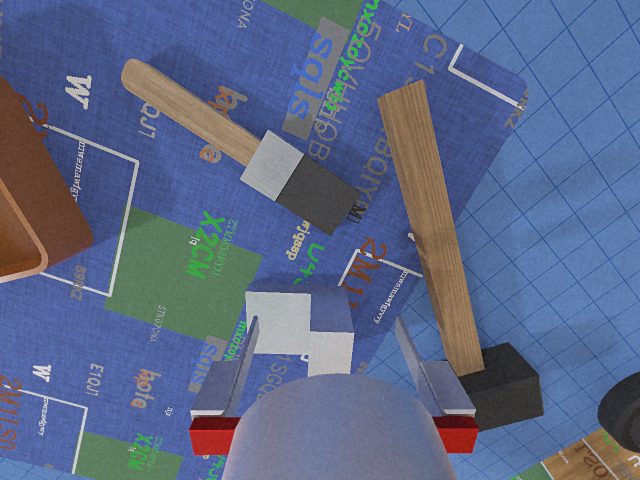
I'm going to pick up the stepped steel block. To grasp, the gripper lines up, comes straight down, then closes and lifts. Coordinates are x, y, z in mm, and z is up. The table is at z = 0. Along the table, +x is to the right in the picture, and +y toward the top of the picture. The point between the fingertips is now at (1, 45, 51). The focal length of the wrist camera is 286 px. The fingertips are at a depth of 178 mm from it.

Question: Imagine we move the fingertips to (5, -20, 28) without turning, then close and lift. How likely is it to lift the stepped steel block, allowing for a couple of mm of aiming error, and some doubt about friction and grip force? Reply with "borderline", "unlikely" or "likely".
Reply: borderline

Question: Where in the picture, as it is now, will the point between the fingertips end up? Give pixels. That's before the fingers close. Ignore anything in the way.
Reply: (330, 375)

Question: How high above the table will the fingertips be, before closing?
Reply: 28 mm
